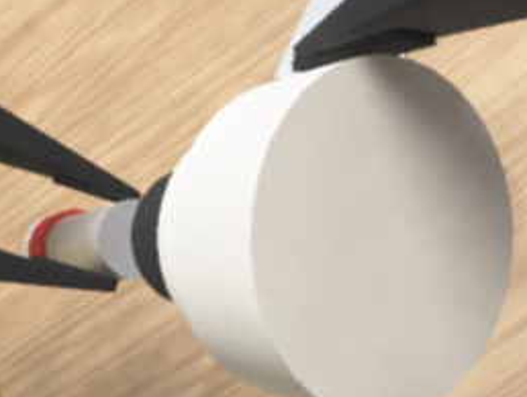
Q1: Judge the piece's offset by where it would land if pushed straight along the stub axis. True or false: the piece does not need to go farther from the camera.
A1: False

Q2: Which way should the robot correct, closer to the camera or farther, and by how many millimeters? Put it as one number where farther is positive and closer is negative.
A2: +5 mm

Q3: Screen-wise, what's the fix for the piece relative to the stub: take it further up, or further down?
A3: Take it further up on the screen.

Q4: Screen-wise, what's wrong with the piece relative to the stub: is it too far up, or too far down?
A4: It's too far down on the screen.

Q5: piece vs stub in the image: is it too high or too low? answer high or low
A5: low

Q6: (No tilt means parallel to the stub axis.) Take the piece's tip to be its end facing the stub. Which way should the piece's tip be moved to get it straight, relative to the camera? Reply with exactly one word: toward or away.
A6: away

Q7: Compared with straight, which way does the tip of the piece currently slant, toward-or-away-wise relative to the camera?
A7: Toward the camera

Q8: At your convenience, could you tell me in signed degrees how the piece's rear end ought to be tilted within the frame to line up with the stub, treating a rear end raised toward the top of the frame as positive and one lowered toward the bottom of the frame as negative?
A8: +4°
